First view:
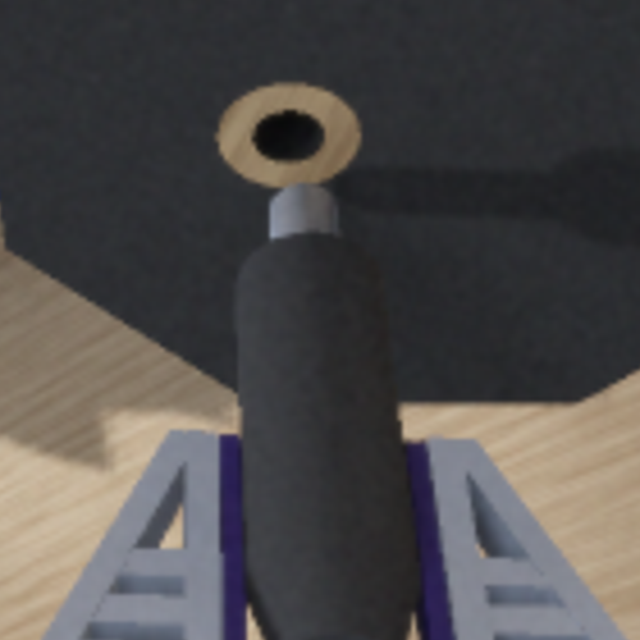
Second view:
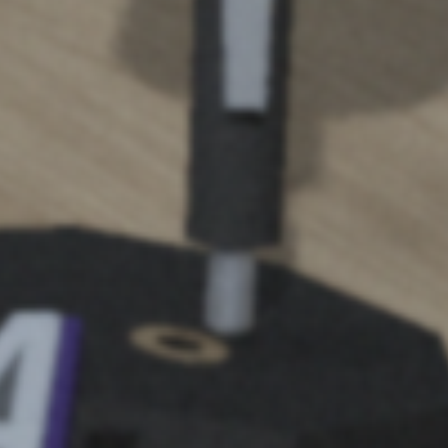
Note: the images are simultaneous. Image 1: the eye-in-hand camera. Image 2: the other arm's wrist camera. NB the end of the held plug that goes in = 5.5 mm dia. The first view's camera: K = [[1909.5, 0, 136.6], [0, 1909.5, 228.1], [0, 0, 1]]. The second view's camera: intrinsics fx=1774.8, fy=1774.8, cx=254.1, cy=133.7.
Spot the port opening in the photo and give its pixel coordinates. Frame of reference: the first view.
[288, 136]

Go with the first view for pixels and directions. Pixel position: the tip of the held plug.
[302, 204]

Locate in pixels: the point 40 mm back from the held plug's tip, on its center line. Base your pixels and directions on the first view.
[331, 573]

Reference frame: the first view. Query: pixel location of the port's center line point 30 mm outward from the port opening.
[294, 433]

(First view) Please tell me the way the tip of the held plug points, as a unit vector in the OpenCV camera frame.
[0.02, -0.61, 0.79]

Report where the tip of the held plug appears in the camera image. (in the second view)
[228, 330]

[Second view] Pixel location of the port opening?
[179, 343]

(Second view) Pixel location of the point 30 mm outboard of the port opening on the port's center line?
[228, 94]

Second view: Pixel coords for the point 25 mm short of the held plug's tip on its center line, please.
[238, 120]

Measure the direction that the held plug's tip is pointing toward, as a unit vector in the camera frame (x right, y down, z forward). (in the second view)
[-0.05, 0.99, 0.15]

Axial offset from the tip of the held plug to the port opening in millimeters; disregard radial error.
2.3 mm

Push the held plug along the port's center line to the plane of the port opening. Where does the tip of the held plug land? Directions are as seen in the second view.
[225, 349]

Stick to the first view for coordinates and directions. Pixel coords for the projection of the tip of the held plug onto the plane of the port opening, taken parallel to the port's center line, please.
[302, 184]

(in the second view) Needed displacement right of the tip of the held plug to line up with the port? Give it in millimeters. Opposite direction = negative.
-5.4

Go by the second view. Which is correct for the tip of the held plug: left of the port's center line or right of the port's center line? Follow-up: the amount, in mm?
right, 5.4 mm

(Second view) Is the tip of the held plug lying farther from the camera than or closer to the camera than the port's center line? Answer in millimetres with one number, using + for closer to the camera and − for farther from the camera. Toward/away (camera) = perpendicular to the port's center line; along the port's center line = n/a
-1.4

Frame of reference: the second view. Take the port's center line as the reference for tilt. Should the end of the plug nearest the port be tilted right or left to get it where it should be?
left

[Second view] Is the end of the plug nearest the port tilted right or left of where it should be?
right

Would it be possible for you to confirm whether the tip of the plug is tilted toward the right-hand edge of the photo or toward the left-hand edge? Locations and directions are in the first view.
It is tilted toward the left-hand edge.

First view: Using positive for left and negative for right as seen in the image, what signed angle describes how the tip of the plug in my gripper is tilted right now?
2°
